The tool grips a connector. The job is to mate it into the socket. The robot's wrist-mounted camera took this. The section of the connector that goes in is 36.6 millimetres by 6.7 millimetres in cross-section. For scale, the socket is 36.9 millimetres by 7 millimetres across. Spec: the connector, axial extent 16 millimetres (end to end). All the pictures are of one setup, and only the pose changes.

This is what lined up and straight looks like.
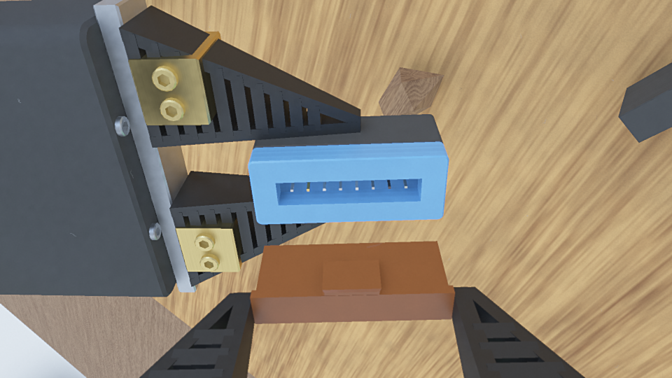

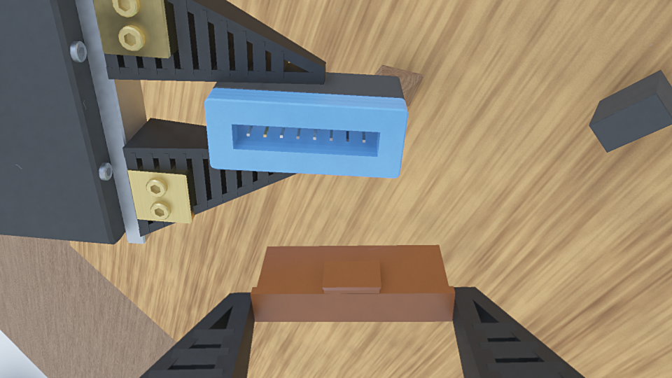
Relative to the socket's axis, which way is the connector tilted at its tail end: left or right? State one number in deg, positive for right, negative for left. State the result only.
-1
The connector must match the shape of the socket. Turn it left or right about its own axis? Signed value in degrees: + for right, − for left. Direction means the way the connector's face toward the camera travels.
5
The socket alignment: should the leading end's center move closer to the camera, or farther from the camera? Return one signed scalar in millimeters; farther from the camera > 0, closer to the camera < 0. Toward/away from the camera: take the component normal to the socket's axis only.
-12.8
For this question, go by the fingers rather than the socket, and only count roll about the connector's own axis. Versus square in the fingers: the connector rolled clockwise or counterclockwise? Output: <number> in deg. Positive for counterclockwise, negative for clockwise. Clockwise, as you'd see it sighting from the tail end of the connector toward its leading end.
0
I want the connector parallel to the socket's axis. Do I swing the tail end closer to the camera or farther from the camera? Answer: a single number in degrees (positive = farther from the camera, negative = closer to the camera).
2
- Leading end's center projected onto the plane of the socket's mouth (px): (351, 186)
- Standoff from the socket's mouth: 28.7 mm

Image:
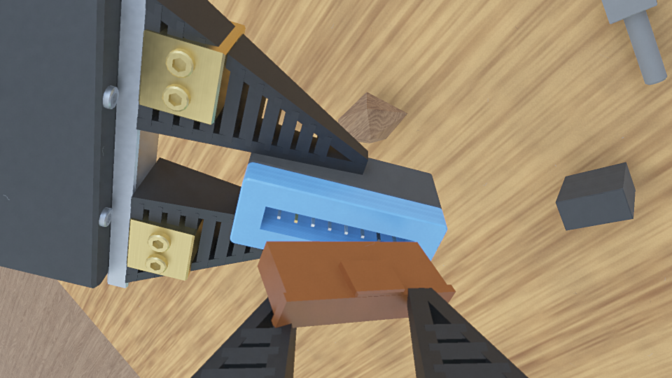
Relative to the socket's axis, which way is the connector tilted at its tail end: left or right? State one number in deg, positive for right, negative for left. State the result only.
21
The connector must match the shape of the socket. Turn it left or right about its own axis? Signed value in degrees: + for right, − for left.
-4
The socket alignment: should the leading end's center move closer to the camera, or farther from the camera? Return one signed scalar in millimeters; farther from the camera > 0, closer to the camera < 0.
5.8
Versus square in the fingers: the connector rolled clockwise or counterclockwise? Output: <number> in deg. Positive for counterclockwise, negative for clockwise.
-24
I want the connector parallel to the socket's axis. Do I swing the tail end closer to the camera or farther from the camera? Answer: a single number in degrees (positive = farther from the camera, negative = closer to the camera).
-7
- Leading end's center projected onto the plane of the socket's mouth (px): (342, 215)
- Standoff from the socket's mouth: 12.8 mm

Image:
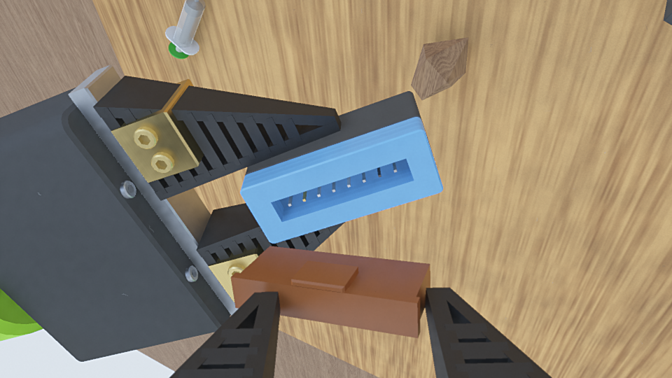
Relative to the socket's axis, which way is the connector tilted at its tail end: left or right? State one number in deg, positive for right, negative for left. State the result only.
-21
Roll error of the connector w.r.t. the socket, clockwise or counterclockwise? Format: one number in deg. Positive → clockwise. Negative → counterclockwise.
14
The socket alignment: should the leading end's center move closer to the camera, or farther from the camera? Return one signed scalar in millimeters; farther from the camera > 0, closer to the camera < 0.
-2.4
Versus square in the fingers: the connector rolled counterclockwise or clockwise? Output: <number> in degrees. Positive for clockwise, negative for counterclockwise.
-2
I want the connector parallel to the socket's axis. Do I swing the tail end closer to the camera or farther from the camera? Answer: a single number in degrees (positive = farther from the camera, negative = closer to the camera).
14
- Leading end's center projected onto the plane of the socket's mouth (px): (345, 199)
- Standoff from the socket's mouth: 25.8 mm

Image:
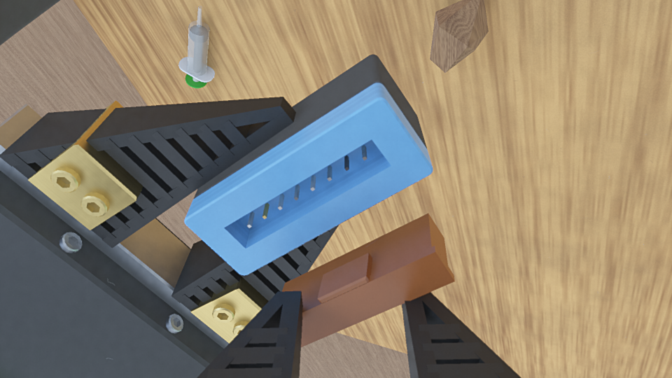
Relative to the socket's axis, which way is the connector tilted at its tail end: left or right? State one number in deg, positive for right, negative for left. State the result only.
-7
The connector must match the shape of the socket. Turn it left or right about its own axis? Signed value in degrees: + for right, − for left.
-1
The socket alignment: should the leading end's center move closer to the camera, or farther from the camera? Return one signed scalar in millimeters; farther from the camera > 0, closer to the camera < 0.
-15.6
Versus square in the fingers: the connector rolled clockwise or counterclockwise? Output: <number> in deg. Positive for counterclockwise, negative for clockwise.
31
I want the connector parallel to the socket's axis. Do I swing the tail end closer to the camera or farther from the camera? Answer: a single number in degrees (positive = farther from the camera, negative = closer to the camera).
8
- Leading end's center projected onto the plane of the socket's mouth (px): (360, 257)
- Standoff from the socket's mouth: 1.0 mm

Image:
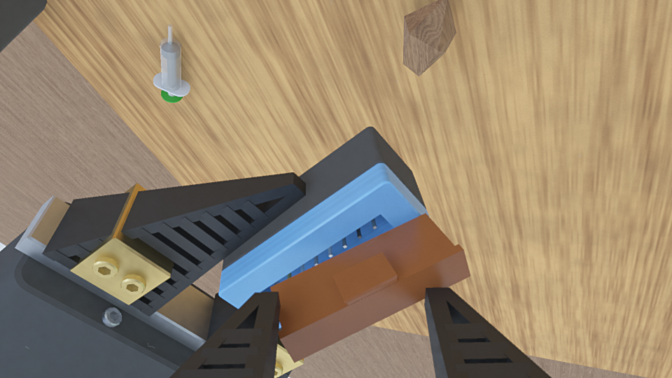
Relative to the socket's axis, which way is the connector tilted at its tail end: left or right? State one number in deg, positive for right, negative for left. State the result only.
12
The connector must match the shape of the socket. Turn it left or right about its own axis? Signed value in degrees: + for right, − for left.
-20
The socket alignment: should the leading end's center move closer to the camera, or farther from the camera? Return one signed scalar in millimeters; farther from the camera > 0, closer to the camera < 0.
4.8
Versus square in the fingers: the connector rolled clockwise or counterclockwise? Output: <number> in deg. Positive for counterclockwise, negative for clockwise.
17
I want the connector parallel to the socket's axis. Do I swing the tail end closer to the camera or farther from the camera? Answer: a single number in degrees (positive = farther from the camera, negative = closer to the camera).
7
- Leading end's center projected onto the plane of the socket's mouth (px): (351, 245)
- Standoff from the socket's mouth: 4.5 mm
